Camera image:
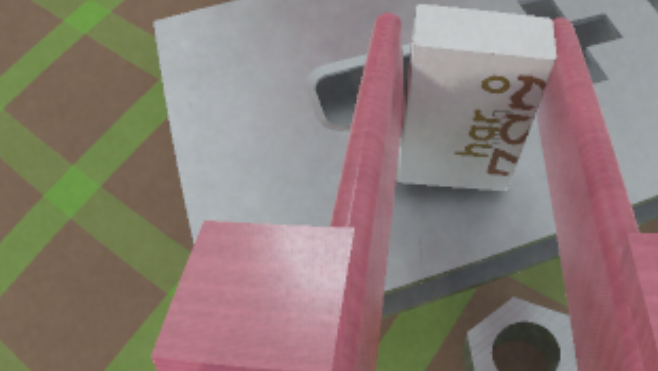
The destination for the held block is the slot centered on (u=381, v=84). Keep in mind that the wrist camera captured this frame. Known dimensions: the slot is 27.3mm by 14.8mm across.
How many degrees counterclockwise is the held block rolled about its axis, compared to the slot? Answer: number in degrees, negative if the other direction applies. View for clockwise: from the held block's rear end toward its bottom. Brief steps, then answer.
Across its bottom, its midline runs from [397, 162] to [507, 171]
Matched to the slot, that would run from [400, 181] to [502, 153]
So it's rolled about 23° clockwise
Answer: -23

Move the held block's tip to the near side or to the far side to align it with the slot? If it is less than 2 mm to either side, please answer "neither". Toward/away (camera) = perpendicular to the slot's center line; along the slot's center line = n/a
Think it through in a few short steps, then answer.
Bottom at [452, 167], slot at [381, 84]
Gap along the axis ≈ 2.4 mm
Pushed straight in, it lands at [451, 174]
Its miss has a component of 85.8 px to the near side
Scale that way ≈ 3.91 px/mm
Offset = 85.8 / 3.91 = 21.9 mm
Answer: Far side

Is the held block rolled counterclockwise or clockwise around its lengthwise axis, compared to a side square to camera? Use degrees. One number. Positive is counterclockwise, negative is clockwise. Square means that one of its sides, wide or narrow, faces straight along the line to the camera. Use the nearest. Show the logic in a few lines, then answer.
Across its bottom, its midline runs from [397, 162] to [507, 171]
Square to the camera, that would run from [398, 154] to [506, 180]
So it's rolled about 11° counterclockwise
Answer: 11
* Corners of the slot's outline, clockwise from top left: [310, 75], [428, 45], [453, 93], [329, 127]
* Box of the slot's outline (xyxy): [310, 45, 453, 127]
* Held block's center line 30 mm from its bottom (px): [477, 63]
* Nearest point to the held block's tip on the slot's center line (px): [381, 77]
